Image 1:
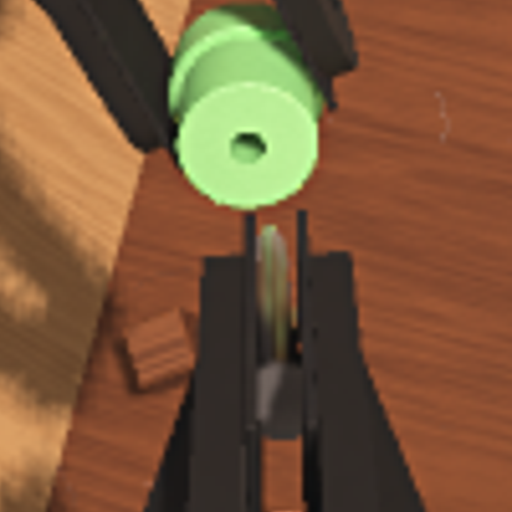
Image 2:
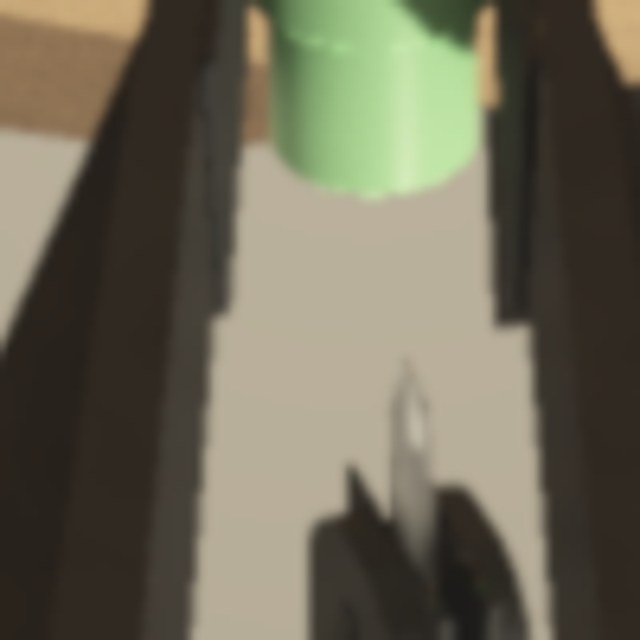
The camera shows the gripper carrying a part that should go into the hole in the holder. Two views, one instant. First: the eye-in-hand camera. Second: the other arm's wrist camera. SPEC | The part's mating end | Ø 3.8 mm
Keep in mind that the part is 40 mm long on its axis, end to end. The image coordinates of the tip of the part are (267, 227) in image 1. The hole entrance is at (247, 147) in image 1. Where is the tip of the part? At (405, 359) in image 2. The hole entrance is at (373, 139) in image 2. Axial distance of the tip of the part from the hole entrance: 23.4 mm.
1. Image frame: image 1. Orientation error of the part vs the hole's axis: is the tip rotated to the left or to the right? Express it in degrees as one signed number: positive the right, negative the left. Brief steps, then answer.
Tip at (267, 227)
30 mm back along its center line: (279, 353)
If it were straight, that would be at (272, 377)
The difference has a component of 6.8 px to the right
At about 10.13 px/mm, that's 6.8 / 10.13 = 0.7 mm
Its tail end leans asin(0.7 / 30) = 1° that way, so its tip points to the left
Answer: -1

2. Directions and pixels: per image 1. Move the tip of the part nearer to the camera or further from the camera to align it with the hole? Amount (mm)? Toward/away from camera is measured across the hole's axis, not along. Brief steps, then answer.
Image 1: tip at (267, 227), hole at (247, 147)
Image 2: tip at (405, 359), hole at (373, 139)
Let g be the gap along the axis, d the offset away from image 1's camera, and s the offset to the right in image 1
s ≈ 2.2 mm
In image 1 it looks 9.1 mm out along the axis: 0.45 g + 0.89 d - 0.01 s = 9.1
In image 2 it looks 20.3 mm out along the axis: 0.85 g - 0.49 d - 0.21 s = 20.3
Solving: g = 23.5 mm, d = -1.6 mm
Answer: 1.6 mm further

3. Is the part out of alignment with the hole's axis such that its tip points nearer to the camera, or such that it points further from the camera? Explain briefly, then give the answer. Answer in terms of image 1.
Tip at (267, 227)
30 mm back along its center line: (279, 353)
If it were straight, that would be at (272, 377)
The difference has a component of 23.3 px nearer to the camera
At about 8.38 px/mm, that's 23.3 / 8.38 = 2.8 mm
Its tail end leans asin(2.8 / 30) = 5° that way, so its tip points further from the camera
Answer: further
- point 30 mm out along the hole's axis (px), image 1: (249, 270)
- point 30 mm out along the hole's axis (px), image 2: (376, 409)
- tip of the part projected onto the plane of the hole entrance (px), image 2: (404, 143)
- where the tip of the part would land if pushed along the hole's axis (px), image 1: (264, 135)

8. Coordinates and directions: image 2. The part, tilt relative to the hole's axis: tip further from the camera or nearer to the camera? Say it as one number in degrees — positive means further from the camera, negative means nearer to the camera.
4

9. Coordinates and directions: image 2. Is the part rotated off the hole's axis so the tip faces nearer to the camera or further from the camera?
further
